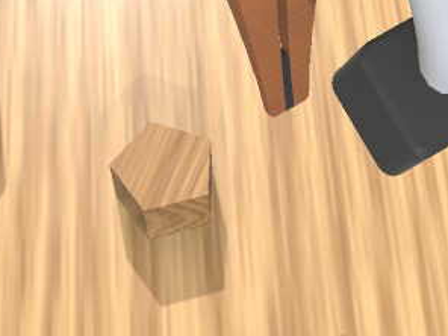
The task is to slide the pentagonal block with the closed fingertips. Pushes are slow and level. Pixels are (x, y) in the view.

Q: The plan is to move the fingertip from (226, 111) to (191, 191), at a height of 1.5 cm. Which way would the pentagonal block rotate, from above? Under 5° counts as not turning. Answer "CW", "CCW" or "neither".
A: CW
